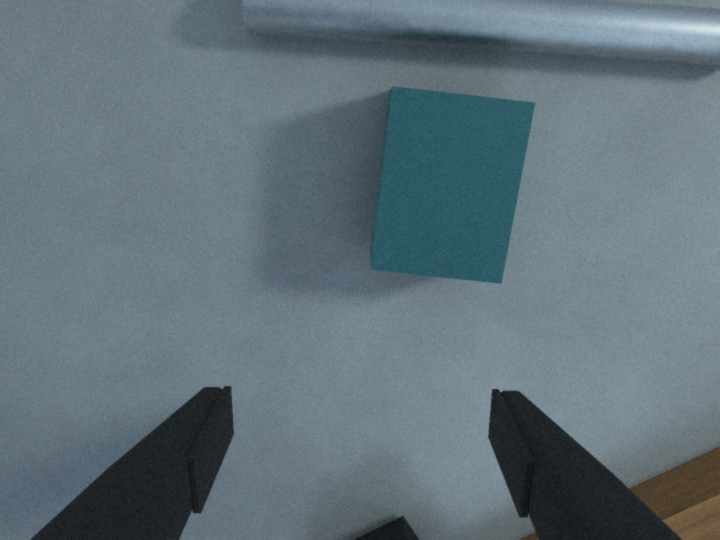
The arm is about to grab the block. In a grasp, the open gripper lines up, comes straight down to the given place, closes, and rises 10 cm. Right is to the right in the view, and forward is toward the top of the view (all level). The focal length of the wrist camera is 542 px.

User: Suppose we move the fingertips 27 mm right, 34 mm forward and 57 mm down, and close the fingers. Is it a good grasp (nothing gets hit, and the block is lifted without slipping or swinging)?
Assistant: Yes.
